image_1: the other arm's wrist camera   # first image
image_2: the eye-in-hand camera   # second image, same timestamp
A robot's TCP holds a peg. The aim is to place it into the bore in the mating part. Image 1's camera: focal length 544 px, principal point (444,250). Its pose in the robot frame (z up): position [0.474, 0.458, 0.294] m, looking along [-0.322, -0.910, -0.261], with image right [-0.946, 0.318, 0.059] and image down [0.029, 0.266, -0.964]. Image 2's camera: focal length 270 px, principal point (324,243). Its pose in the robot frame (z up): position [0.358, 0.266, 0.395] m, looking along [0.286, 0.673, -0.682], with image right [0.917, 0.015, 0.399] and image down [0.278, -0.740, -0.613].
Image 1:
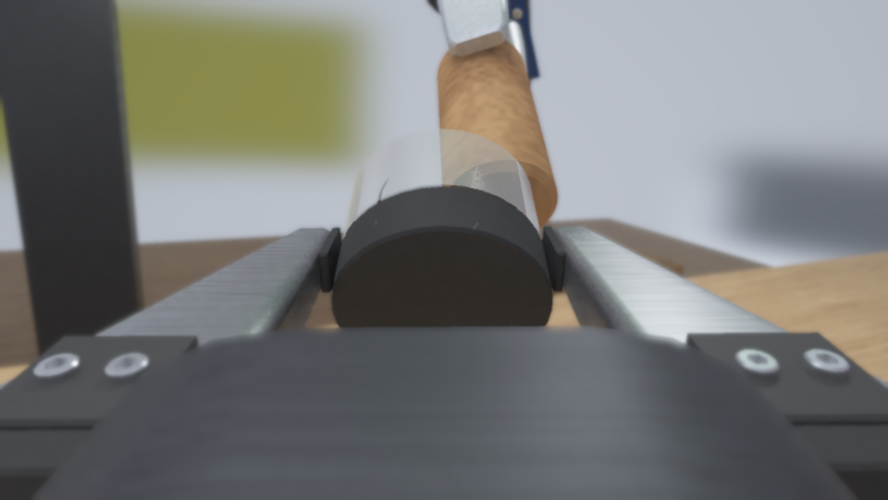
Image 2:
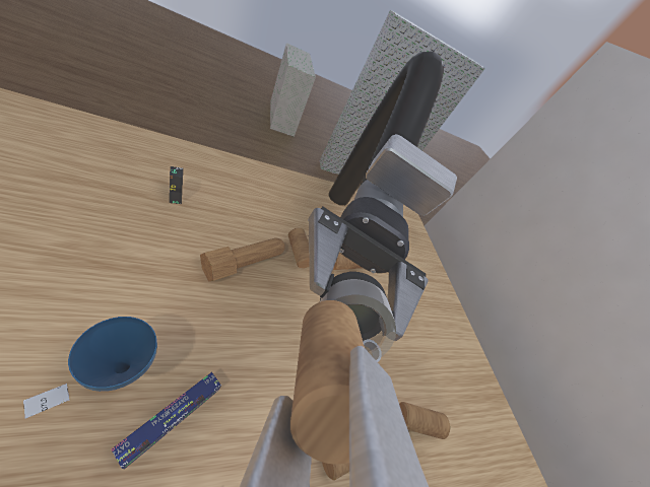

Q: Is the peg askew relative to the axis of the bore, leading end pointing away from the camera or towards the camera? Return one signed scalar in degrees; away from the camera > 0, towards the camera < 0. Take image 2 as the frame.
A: 4

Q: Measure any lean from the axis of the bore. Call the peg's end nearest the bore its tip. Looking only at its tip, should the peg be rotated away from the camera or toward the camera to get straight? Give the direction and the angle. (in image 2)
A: Toward the camera, 4°

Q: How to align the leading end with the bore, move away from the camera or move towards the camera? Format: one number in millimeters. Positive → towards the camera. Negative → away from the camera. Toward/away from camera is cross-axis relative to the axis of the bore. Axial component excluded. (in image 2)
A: -6.3

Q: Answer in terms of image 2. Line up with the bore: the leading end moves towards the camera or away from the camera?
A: away

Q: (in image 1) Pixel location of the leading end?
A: (501,210)

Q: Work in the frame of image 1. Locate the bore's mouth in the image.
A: (441,209)

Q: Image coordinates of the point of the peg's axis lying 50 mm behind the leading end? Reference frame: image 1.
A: (484,100)

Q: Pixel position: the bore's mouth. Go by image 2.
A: (355,331)

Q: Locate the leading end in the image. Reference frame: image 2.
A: (329,323)

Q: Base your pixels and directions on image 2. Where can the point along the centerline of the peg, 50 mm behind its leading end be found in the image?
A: (334,392)

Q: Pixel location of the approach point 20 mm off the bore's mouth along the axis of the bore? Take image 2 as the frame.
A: (357,355)

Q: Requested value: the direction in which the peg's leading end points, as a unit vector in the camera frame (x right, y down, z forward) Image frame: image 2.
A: [-0.02, -0.21, 0.98]

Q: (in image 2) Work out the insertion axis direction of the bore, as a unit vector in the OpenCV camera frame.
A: [0.06, -0.28, 0.96]

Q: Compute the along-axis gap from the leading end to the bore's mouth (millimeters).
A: 2.8 mm

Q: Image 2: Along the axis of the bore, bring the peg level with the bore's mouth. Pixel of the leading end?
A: (329,321)

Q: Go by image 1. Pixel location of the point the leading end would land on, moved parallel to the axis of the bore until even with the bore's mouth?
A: (502,217)
